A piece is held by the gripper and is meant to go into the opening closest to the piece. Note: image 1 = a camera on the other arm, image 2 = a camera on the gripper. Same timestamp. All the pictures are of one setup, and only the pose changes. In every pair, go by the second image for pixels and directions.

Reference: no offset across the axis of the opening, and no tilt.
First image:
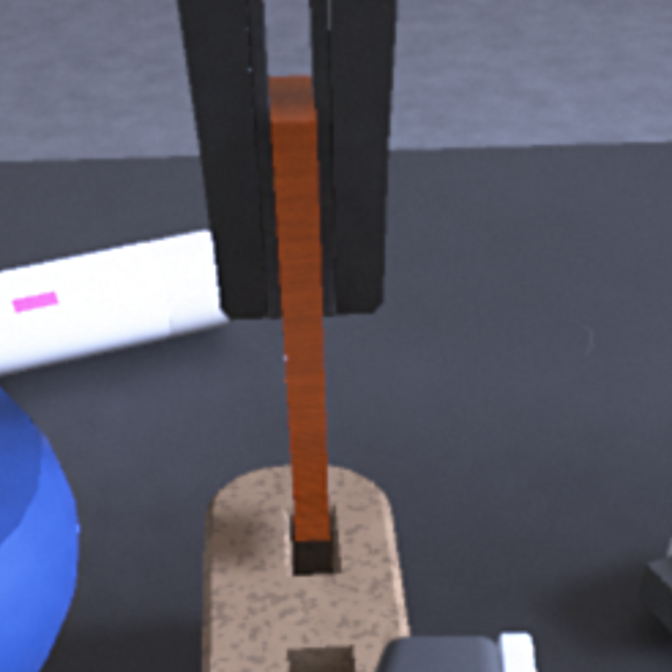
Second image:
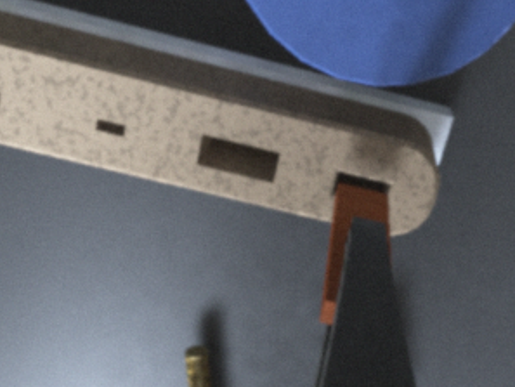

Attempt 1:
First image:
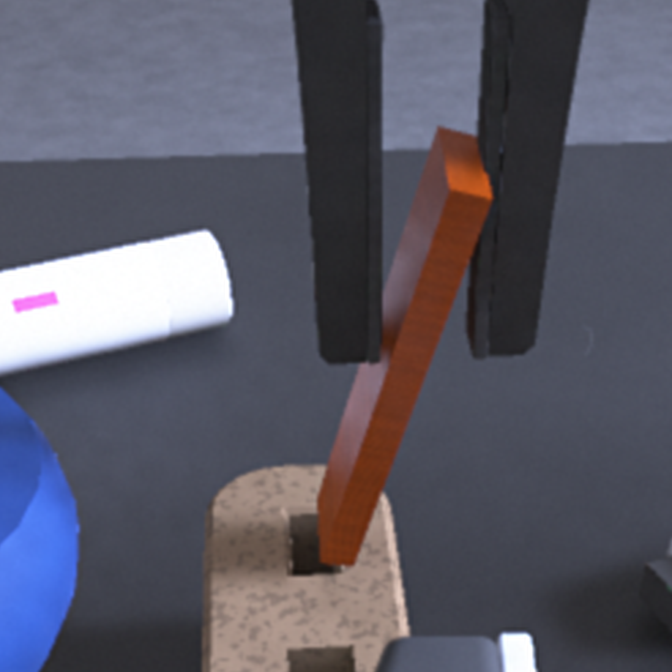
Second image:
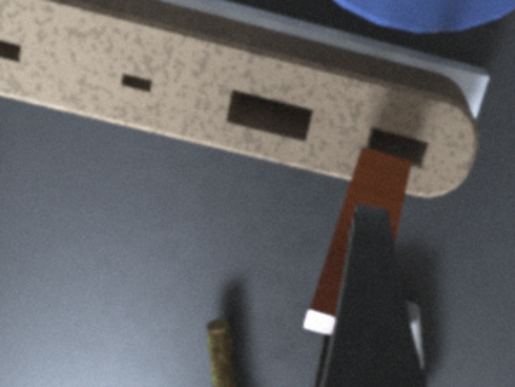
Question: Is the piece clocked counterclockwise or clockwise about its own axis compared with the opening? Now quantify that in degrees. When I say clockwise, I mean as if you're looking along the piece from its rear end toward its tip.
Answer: 0°
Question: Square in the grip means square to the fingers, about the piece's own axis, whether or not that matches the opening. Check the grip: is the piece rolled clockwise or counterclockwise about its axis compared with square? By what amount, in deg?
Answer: Clockwise, 1°
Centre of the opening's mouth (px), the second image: [397, 147]

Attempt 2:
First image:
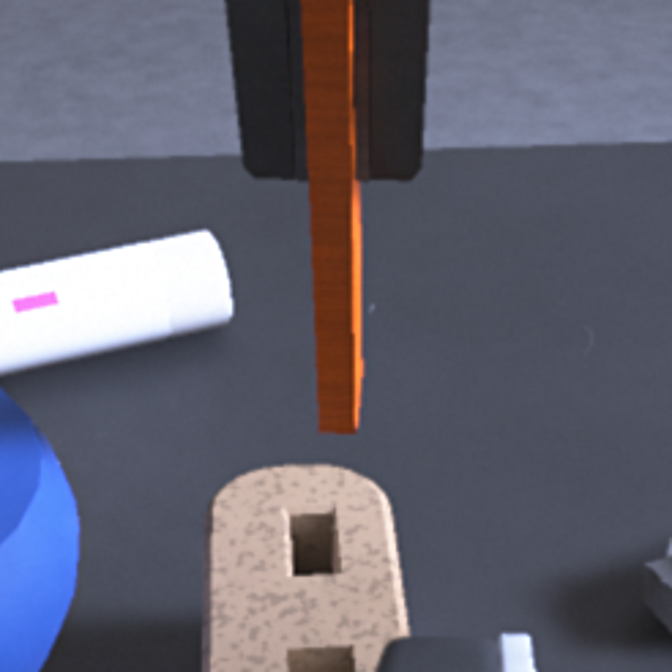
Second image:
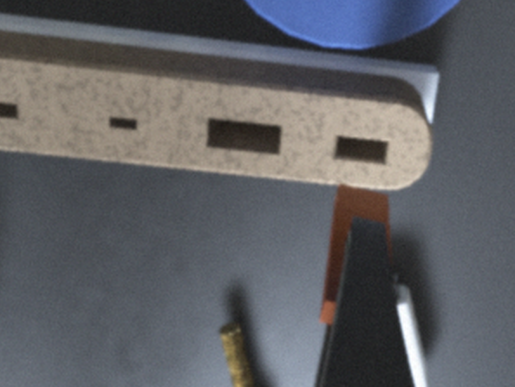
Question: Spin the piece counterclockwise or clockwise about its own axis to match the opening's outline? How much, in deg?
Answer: Counterclockwise, 7°
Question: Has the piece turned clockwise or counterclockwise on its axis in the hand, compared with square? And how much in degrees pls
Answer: 0°
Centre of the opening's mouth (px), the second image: [361, 149]
